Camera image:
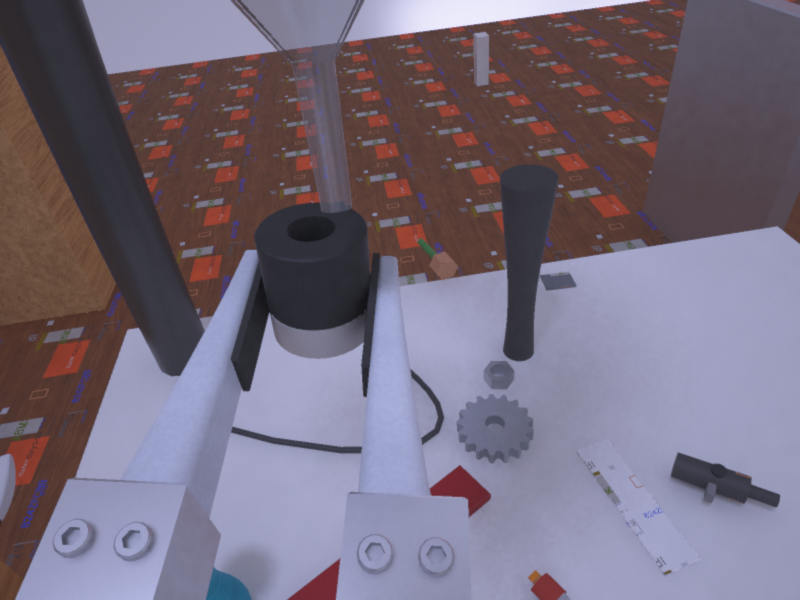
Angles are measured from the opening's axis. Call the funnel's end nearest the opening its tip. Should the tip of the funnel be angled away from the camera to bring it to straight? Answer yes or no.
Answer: yes

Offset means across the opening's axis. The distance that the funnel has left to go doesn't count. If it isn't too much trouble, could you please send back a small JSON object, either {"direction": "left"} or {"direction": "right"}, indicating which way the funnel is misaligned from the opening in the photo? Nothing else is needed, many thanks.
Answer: {"direction": "right"}

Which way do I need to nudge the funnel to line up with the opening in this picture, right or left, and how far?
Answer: Left, 5.0 mm

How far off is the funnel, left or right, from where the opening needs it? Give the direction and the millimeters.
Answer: 5.0 mm right

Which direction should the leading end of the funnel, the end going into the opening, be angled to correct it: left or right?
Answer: left

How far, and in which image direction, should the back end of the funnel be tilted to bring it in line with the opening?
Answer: 3° to the right

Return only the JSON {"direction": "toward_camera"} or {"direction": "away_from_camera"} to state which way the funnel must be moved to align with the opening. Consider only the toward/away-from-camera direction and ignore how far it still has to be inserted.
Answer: {"direction": "away_from_camera"}
